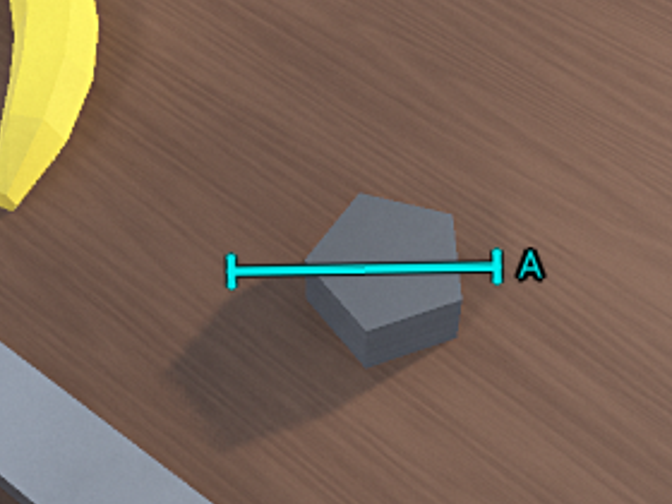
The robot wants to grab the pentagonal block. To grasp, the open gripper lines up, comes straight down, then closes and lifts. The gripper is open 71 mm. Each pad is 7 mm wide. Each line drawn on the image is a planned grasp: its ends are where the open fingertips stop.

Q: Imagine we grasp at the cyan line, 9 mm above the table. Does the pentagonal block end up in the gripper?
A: Yes
